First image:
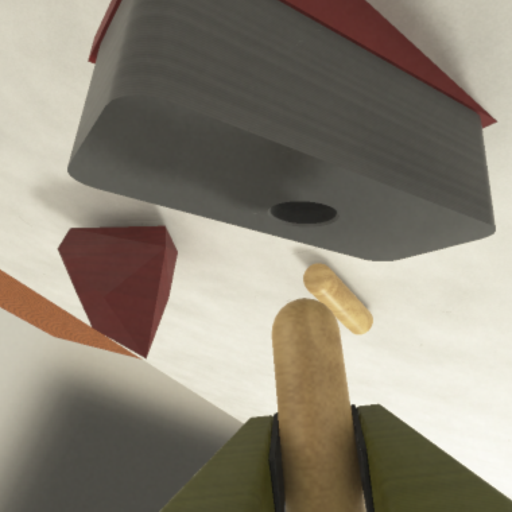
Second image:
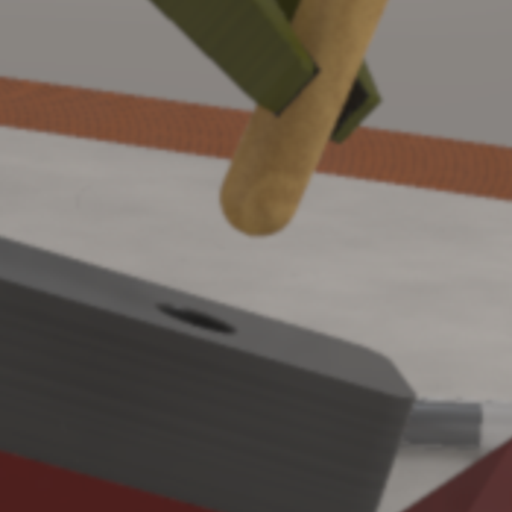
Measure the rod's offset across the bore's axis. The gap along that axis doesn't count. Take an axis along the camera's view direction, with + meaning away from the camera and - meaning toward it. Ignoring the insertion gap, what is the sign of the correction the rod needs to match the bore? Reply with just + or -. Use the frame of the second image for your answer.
+

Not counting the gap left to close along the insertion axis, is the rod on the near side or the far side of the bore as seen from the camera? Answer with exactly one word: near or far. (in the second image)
near

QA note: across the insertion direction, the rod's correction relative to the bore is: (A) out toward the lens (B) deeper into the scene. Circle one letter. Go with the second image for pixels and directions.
B

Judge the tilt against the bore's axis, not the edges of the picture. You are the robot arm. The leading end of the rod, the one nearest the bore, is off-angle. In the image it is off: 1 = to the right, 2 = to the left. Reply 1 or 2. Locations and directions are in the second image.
2

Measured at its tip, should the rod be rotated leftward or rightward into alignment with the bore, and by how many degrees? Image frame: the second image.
Rightward, 5°

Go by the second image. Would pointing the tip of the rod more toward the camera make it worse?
Yes

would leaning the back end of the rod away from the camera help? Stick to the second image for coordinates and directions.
no

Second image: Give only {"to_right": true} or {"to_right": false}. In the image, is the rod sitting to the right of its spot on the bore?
{"to_right": true}
